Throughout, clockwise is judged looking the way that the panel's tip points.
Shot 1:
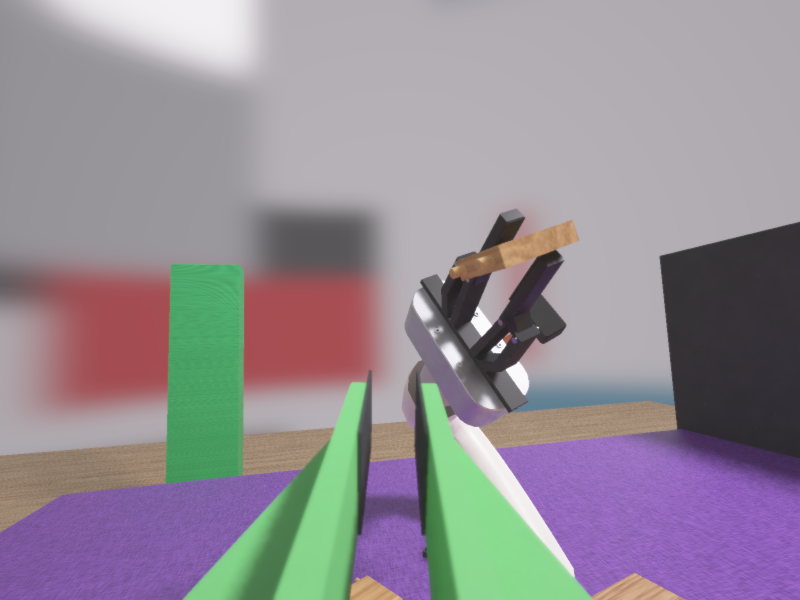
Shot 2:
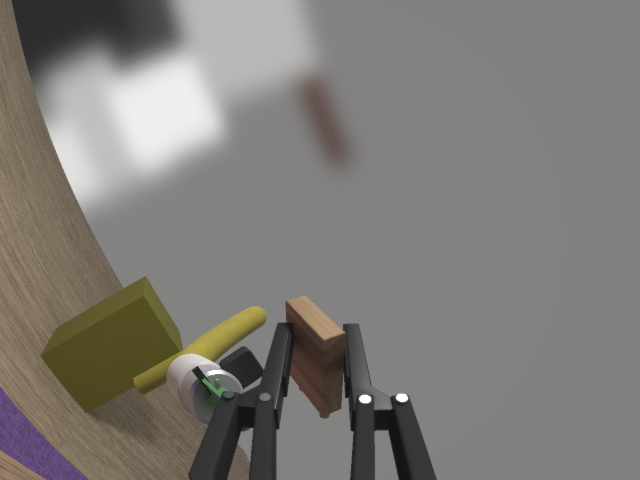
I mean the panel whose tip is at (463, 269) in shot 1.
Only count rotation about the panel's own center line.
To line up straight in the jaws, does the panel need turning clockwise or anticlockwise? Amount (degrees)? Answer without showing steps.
Clockwise, 31°

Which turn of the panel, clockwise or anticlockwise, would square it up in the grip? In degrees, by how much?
Clockwise, 31°
